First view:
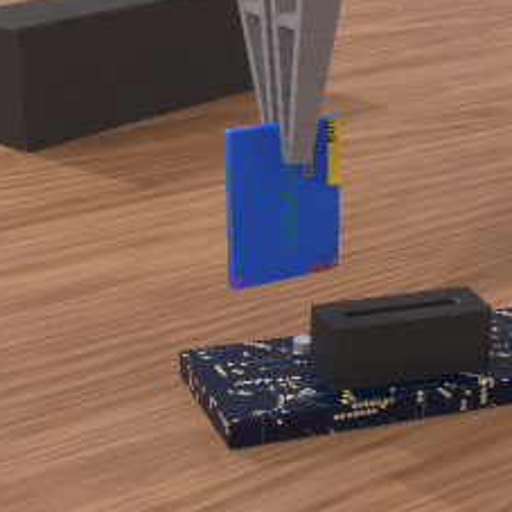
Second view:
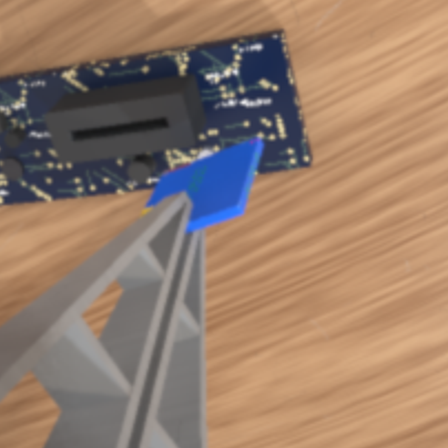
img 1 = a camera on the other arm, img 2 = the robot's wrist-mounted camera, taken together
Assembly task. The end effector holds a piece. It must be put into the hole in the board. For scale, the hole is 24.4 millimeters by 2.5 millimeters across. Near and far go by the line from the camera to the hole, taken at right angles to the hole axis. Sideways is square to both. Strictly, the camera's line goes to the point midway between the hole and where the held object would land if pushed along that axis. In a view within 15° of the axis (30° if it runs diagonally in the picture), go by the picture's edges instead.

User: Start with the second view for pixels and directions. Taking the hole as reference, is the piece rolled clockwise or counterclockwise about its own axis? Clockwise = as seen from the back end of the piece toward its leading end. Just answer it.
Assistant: counterclockwise
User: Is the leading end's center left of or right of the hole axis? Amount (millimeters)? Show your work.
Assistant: Leading end at [212, 158], hole at [117, 130]
Gap along the axis ≈ 6.3 mm
Pushed straight in, it lands at [217, 146]
Its miss has a component of 94.7 px right
Scale that way ≈ 4.37 px/mm
Offset = 94.7 / 4.37 = 21.7 mm
=> right, 21.7 mm
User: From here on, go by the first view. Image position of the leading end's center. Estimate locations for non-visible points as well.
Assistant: [284, 277]
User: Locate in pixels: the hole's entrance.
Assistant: [402, 306]
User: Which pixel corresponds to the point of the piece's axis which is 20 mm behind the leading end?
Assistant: [284, 182]
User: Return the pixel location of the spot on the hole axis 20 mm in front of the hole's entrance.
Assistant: [405, 214]
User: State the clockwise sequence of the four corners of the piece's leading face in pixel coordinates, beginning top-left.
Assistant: [228, 287], [333, 265], [338, 268], [233, 290]
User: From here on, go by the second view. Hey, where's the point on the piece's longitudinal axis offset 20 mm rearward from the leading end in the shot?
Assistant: [195, 199]
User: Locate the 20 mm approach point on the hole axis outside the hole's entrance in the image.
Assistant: [91, 166]
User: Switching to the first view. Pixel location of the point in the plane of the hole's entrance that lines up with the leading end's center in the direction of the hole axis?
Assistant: [284, 306]
